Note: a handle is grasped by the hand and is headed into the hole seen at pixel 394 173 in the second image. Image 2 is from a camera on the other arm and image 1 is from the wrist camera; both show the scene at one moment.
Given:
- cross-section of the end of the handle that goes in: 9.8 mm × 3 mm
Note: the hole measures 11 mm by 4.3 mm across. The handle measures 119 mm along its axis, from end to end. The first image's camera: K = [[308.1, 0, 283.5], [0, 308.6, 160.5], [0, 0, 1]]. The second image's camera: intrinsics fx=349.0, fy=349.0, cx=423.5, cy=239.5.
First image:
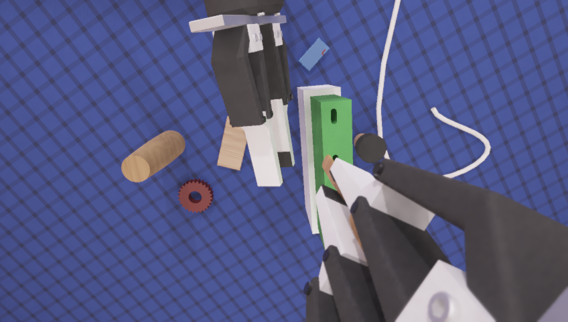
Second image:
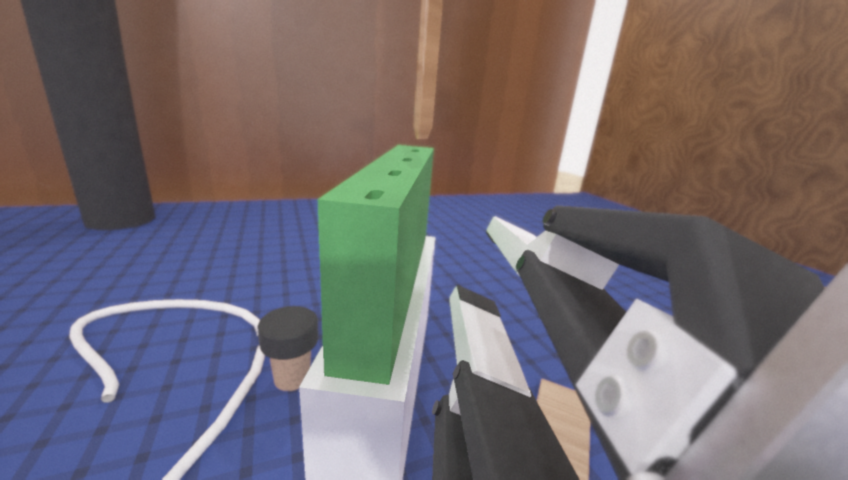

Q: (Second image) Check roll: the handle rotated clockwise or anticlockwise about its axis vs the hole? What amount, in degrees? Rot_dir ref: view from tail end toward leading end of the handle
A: Clockwise, 27°

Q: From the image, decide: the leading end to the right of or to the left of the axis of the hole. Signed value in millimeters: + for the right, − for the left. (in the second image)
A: 9

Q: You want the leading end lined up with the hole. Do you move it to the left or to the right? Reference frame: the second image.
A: Left

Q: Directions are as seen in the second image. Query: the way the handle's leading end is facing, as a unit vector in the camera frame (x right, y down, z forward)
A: [-0.08, 0.93, 0.37]

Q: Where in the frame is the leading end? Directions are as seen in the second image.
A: [422, 138]

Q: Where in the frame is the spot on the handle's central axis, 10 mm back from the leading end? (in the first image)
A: [327, 163]

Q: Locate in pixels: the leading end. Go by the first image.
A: [325, 159]

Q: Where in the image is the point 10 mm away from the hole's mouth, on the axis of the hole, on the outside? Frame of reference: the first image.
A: [338, 165]

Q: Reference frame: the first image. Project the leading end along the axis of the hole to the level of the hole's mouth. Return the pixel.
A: [321, 154]

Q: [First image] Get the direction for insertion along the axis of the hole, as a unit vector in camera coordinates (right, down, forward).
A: [-0.04, -0.27, 0.96]

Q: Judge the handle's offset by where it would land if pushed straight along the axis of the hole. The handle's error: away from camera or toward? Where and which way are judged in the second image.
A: Toward the camera.

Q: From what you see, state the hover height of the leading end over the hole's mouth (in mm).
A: 14 mm

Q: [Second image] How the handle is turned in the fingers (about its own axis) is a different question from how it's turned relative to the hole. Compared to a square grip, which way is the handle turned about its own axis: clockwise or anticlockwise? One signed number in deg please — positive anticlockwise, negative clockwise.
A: 4

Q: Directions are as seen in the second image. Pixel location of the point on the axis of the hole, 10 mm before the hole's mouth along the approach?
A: [396, 145]

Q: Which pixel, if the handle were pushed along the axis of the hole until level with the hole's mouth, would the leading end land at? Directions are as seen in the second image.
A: [419, 179]

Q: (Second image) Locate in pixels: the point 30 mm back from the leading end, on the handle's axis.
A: [429, 39]

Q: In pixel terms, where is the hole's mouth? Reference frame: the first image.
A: [335, 161]
